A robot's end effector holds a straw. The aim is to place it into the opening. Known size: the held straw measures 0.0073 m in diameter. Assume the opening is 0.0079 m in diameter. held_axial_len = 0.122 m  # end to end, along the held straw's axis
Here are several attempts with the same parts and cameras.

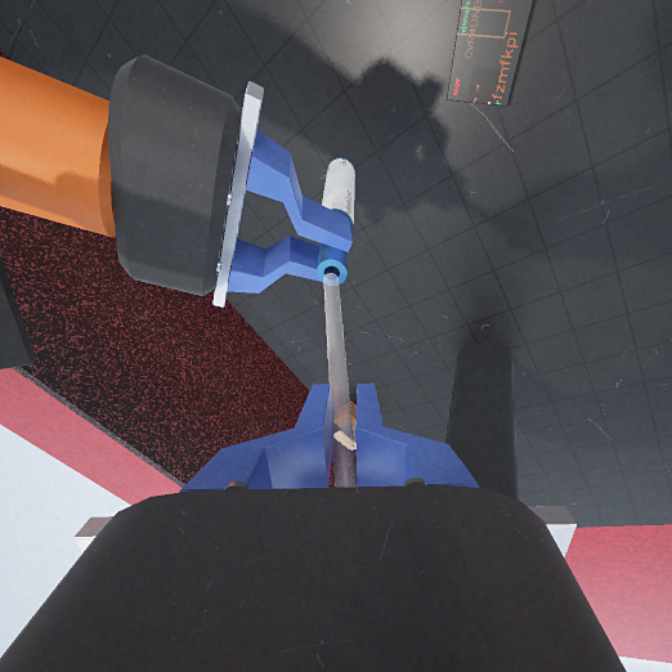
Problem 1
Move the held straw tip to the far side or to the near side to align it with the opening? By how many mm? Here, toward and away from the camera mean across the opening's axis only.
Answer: Near side, 2 mm
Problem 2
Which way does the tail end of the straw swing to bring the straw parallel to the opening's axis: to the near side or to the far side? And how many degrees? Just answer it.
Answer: Near side, 1°
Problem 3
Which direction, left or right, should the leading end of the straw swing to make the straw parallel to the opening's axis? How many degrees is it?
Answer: Right, 6°
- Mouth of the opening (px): (331, 273)
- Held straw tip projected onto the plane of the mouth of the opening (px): (331, 276)
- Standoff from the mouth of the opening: 2 mm

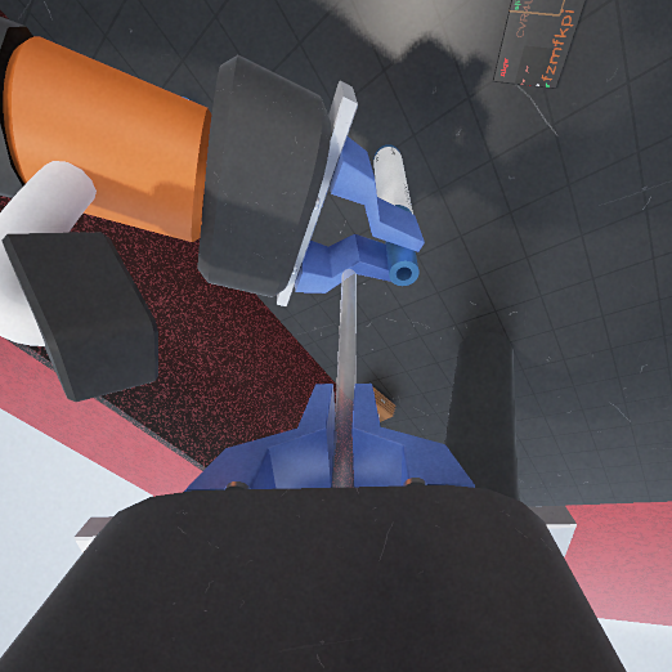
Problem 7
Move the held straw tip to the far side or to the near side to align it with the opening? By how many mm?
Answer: Far side, 2 mm
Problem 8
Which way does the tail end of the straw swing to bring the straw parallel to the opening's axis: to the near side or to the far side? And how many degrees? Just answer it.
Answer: 0°
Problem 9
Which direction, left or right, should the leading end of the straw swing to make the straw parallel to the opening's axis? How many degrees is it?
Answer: Left, 1°
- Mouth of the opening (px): (403, 273)
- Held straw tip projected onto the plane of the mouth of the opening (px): (349, 274)
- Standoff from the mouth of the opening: 1 mm

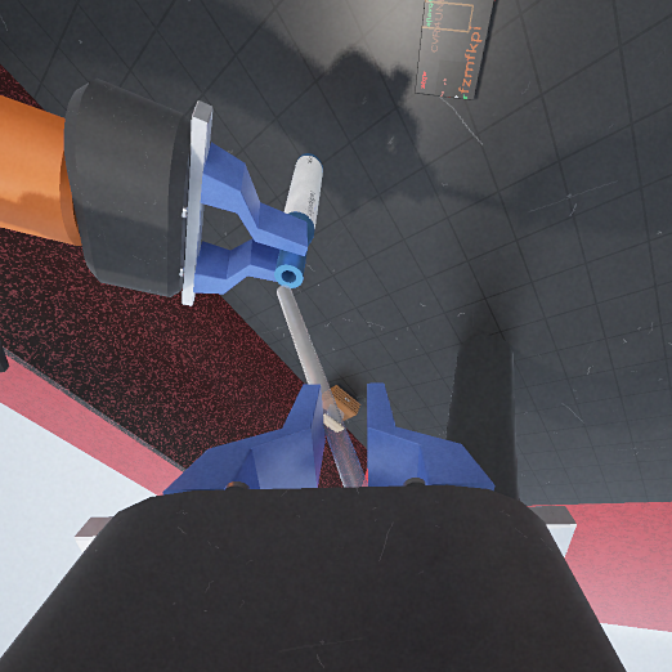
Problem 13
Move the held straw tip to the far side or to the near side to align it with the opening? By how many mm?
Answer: Far side, 4 mm
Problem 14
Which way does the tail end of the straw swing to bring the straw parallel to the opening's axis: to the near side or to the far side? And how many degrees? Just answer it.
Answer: Far side, 11°
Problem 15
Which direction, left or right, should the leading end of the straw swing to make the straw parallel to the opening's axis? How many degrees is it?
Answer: Right, 17°
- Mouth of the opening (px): (288, 276)
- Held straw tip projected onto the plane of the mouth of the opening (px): (288, 270)
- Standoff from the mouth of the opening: 17 mm

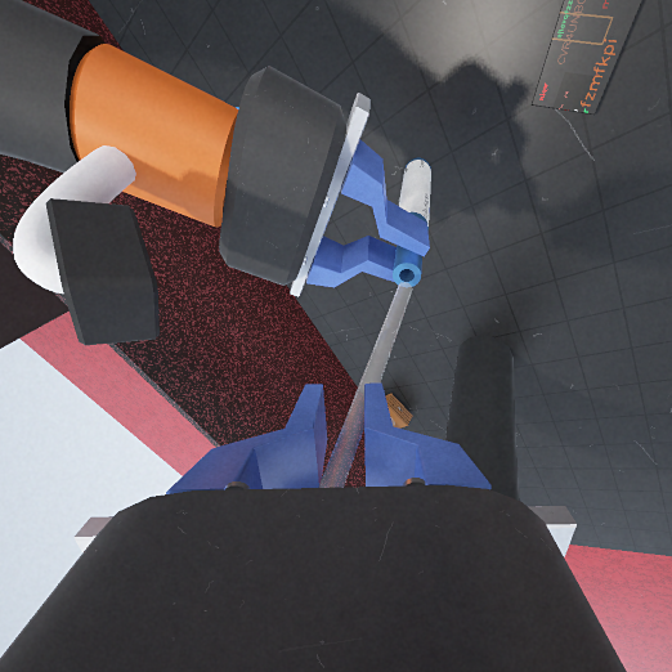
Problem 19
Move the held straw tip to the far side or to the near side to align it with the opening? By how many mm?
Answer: 0 mm
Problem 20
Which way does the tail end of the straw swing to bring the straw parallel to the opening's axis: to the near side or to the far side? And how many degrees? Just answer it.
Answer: Far side, 2°
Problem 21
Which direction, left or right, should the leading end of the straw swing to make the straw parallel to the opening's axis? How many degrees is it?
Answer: Left, 9°
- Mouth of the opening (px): (406, 275)
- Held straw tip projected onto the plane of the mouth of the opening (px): (406, 275)
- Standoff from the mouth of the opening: 11 mm

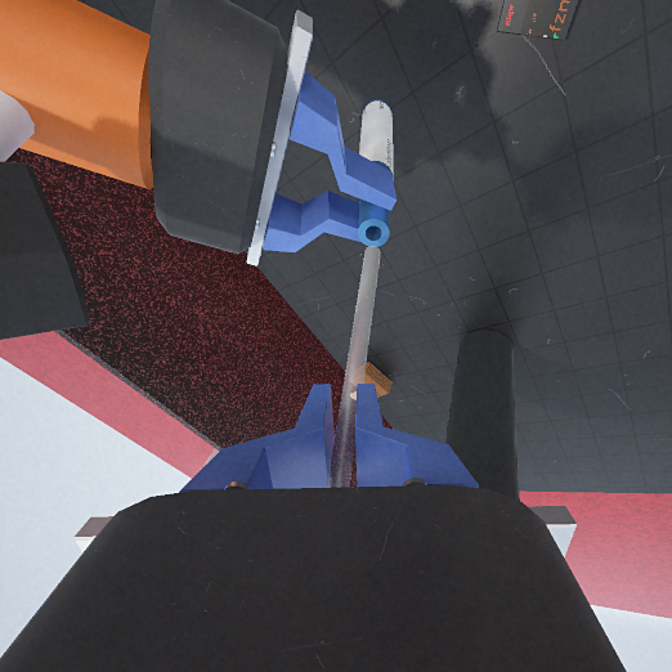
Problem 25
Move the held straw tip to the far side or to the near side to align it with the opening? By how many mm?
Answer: Near side, 2 mm
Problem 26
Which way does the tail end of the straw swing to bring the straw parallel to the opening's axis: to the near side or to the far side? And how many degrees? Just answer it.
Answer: Near side, 7°
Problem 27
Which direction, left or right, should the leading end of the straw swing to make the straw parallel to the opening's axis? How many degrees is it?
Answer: Left, 5°
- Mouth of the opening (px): (373, 233)
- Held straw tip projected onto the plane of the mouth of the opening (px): (373, 236)
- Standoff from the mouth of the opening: 11 mm

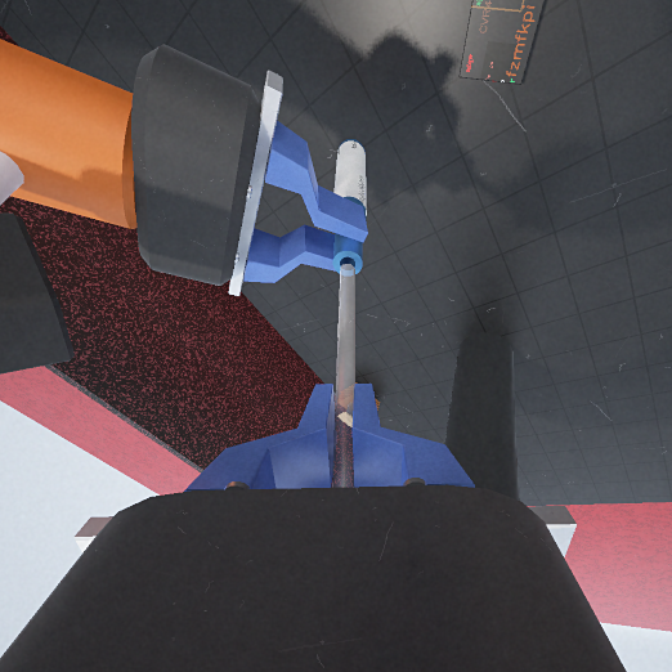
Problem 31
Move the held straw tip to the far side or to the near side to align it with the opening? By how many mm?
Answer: Far side, 2 mm
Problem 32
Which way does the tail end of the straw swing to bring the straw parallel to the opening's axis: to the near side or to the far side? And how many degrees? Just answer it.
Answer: Near side, 2°
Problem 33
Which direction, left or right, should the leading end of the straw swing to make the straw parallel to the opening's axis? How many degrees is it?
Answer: Right, 1°
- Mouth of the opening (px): (347, 263)
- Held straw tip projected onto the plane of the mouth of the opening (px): (348, 260)
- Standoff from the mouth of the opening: 8 mm

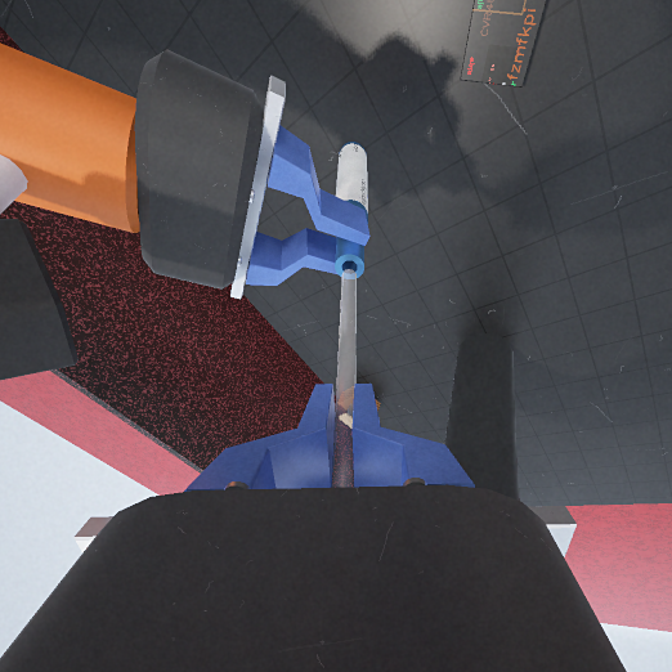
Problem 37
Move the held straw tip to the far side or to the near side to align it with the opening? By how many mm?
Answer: 0 mm
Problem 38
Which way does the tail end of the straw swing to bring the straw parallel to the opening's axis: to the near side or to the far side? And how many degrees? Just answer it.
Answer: 0°
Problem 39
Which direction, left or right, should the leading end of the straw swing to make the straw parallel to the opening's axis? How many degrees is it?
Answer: 0°
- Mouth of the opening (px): (349, 267)
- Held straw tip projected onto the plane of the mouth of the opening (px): (349, 267)
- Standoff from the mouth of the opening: 7 mm

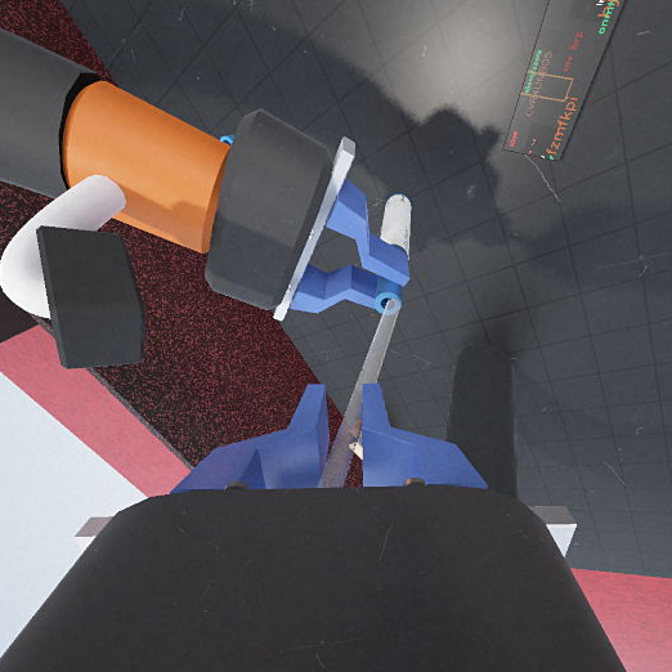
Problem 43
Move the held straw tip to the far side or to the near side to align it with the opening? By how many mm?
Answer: Far side, 5 mm
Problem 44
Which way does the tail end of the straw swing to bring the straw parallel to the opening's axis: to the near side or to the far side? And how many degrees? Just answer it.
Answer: Far side, 6°
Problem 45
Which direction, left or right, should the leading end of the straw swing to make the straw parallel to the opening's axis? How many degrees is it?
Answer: Left, 7°
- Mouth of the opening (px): (387, 304)
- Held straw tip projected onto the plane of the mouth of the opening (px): (394, 297)
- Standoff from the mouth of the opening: 7 mm
